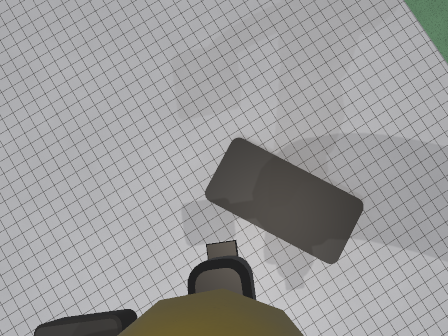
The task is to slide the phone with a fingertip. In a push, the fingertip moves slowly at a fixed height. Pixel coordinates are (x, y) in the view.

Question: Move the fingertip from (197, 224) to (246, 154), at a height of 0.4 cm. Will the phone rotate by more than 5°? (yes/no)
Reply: yes
